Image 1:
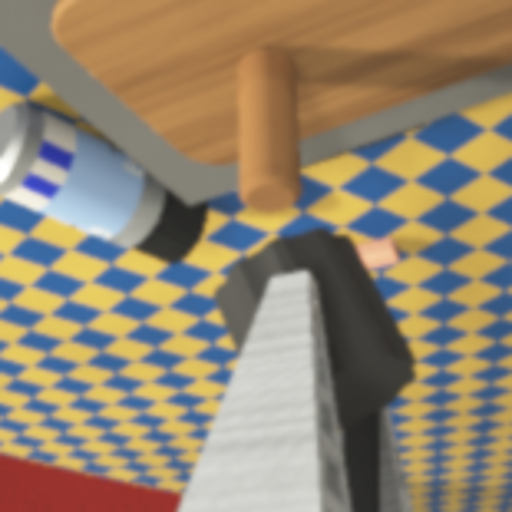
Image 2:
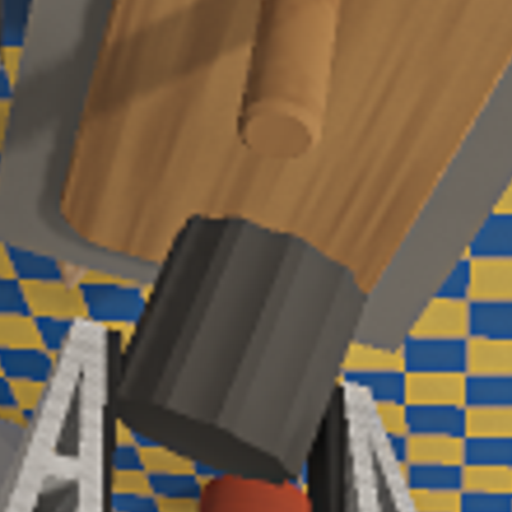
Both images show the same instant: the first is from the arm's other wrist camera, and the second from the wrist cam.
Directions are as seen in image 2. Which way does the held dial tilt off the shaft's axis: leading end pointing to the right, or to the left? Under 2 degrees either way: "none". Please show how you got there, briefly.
Leading end at (271, 265)
10 mm back along its center line: (233, 357)
If it were straight, that would be at (257, 350)
The difference has a component of 22.2 px to the left
At about 10.73 px/mm, that's 22.2 / 10.73 = 2.1 mm
Its rear end leans asin(2.1 / 10) = 12° that way, so its leading end points to the right
Final answer: right
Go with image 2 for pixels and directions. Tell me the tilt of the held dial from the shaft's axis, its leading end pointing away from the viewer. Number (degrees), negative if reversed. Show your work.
If it were straight, the held dial would be seen about 53° from end-on
It's seen about 70° from end-on
Its rear end leans 70 - 53 = 17° away from the viewer, so its leading end points toward the viewer
Final answer: -17
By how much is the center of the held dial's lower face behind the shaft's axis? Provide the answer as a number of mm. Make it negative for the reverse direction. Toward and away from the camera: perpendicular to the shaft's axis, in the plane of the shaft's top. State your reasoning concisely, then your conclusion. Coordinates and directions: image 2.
Image 2: leading end at (271, 265), shaft at (277, 136)
Image 1: leading end at (284, 275), shaft at (270, 199)
Let g be the gap along the axis, d the offset away from image 2's camera, and s the offset to the right in image 2
s ≈ 1.6 mm
In image 2 it looks 12.4 mm out along the axis: 0.74 g + 0.68 d - 0.01 s = 12.4
In image 1 it looks 9.9 mm out along the axis: 0.84 g - 0.35 d - 0.42 s = 9.9
Solving: g = 13.9 mm, d = 3.1 mm
Final answer: 3.1
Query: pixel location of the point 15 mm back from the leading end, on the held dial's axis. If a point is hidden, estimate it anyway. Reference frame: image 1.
(332, 373)
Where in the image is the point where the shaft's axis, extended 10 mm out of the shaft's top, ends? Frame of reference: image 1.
(272, 261)
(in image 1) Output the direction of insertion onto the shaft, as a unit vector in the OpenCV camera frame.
[-0.06, -0.79, 0.60]
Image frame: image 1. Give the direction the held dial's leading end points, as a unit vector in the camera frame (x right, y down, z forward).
[-0.40, -0.72, 0.56]
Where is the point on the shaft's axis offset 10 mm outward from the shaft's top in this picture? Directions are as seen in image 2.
(264, 211)
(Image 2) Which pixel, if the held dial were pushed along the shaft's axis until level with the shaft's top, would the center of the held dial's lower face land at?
(289, 159)
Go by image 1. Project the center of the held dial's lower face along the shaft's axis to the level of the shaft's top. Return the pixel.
(281, 185)
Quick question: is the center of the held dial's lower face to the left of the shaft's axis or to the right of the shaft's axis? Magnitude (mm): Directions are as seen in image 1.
right, 1.5 mm
